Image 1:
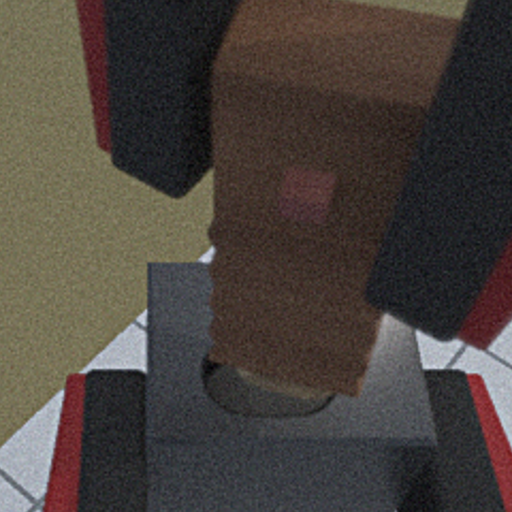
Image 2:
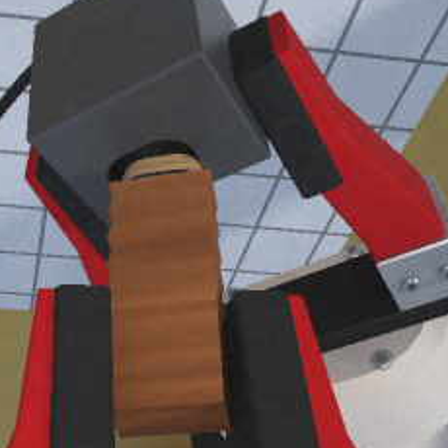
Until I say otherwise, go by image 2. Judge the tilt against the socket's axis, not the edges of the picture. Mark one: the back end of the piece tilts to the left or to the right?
left
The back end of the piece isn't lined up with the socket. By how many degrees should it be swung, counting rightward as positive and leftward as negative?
+3°
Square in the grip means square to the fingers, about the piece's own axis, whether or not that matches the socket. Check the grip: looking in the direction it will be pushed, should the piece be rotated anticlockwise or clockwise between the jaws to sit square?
It should be rotated clockwise between the jaws.
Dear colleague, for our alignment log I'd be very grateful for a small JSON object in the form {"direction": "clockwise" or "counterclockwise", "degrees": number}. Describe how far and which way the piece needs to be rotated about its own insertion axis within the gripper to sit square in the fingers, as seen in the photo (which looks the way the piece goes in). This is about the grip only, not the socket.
{"direction": "clockwise", "degrees": 17}
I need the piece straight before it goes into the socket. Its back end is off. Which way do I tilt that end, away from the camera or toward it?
Toward the camera.
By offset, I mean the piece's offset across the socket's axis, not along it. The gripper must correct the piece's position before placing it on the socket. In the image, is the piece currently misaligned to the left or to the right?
To the right
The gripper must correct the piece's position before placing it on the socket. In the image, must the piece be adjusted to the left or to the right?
To the left
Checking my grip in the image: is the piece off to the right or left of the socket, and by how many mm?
Right, 2 mm
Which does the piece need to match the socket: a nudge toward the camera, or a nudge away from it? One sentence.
It needs a nudge away from the camera.
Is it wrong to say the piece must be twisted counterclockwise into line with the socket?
No
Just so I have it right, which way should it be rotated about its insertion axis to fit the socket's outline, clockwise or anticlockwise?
Anticlockwise
